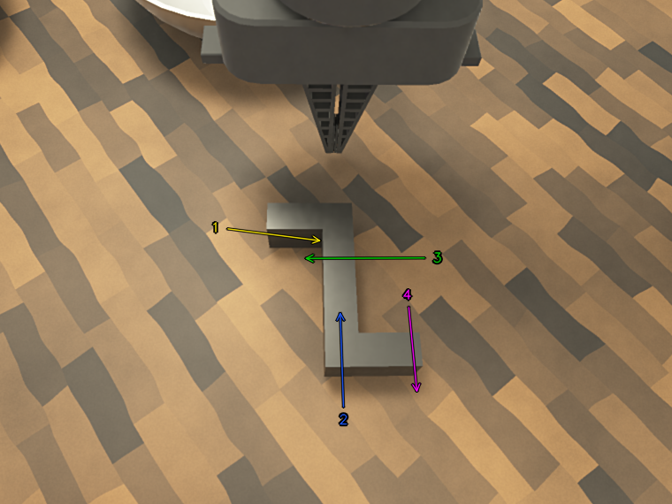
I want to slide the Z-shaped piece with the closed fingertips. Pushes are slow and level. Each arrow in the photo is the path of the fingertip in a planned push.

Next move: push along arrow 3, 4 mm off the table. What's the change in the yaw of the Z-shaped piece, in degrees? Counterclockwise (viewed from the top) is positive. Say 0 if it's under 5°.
33
